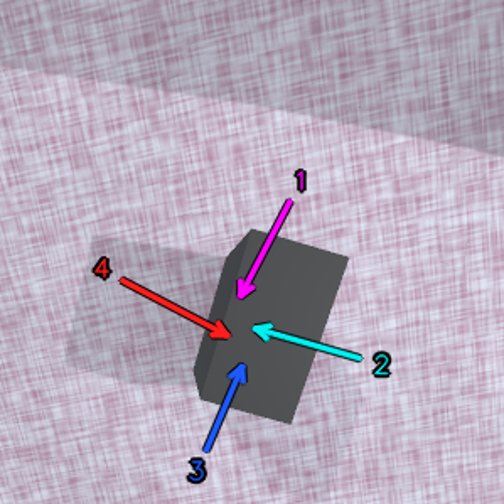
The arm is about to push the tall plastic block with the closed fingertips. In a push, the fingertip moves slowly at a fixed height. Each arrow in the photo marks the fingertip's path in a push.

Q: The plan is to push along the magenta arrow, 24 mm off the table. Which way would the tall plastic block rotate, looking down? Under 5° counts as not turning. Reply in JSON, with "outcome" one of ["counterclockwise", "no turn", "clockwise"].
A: {"outcome": "counterclockwise"}
